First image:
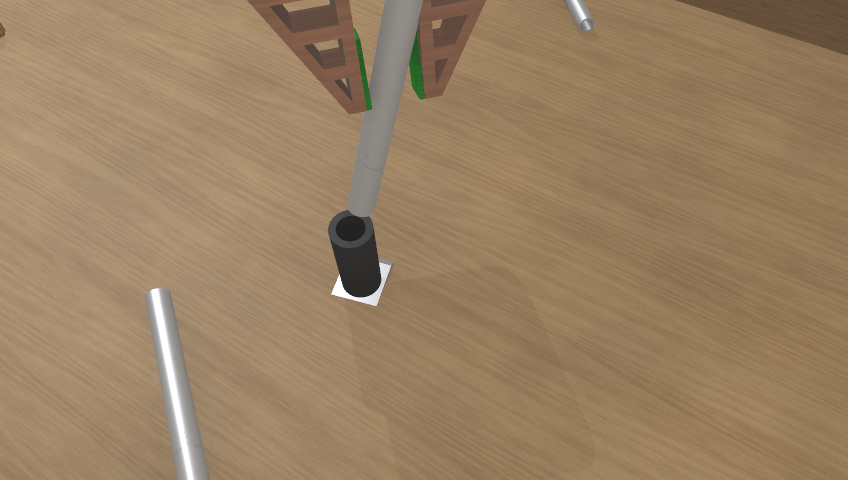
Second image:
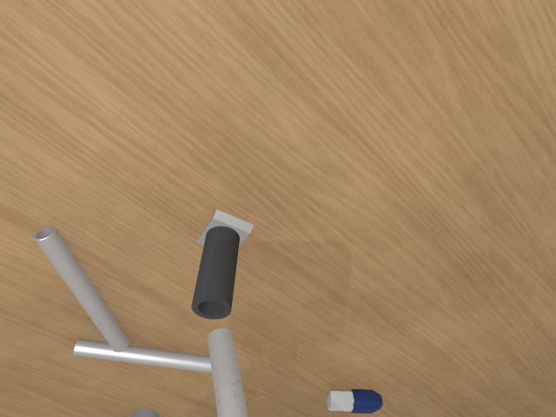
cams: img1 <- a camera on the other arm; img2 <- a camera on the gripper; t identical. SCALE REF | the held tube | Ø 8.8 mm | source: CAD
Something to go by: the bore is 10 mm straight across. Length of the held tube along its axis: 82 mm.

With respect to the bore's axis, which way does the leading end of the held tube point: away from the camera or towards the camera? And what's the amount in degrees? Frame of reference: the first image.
Towards, 7°
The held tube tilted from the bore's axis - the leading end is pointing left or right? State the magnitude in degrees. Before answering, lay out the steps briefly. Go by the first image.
Leading end at (361, 206)
50 mm back along its center line: (389, 72)
If it were straight, that would be at (340, 92)
The difference has a component of 52.2 px right
At about 3.97 px/mm, that's 52.2 / 3.97 = 13.1 mm
Its tail end leans asin(13.1 / 50) = 15° that way, so its leading end points left
So: Left, 15°
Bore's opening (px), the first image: (350, 228)
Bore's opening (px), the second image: (211, 308)
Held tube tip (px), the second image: (219, 336)
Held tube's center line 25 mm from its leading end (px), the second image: (230, 403)
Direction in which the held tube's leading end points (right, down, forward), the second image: [-0.25, -0.57, 0.78]
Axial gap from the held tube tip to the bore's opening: 11.2 mm
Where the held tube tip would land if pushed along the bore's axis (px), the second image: (223, 309)
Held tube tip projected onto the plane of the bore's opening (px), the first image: (364, 225)
